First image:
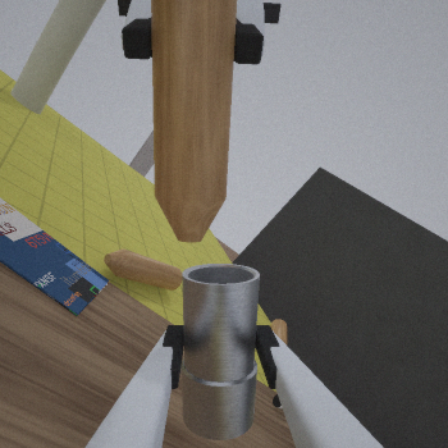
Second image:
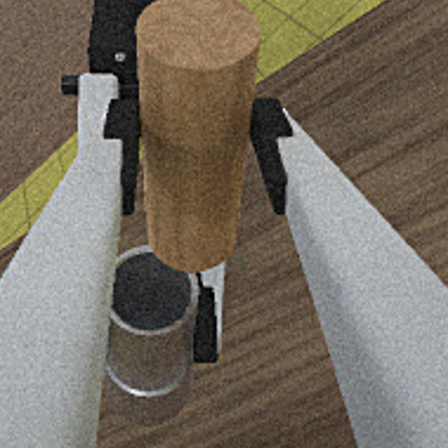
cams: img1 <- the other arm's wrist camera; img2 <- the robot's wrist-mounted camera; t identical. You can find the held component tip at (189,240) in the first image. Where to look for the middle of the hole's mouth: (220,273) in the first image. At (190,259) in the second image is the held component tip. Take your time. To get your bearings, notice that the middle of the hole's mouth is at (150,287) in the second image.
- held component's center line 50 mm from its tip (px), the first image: (192,88)
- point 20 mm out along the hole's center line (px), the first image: (221,222)
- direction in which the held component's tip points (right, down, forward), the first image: [-0.04, 0.93, 0.36]
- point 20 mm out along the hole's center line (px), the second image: (150,253)
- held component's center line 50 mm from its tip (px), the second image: (193,154)
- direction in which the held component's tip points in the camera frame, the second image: [0.01, 0.74, 0.67]
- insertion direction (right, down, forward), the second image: [-0.03, 0.75, 0.66]
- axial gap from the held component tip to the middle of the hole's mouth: 13.6 mm
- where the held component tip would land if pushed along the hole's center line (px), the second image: (188,282)
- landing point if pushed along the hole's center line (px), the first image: (190,274)

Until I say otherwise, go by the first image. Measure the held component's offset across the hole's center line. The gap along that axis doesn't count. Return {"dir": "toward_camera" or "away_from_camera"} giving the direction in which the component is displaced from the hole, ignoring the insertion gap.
{"dir": "toward_camera"}

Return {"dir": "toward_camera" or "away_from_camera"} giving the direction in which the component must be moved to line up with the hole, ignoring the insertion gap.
{"dir": "away_from_camera"}

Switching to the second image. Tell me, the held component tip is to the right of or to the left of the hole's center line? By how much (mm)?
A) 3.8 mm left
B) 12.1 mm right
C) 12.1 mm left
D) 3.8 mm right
B

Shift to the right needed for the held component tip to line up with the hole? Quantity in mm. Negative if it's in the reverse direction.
-12.1
